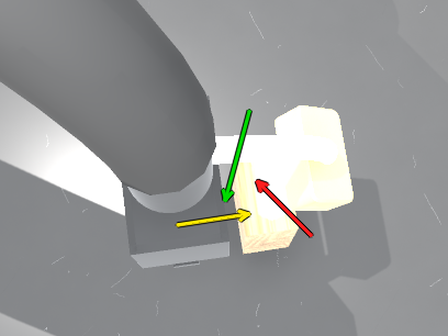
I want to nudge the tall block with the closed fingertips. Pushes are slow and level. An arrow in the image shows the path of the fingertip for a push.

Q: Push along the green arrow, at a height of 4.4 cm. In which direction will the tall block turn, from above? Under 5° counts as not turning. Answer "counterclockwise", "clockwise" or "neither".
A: counterclockwise
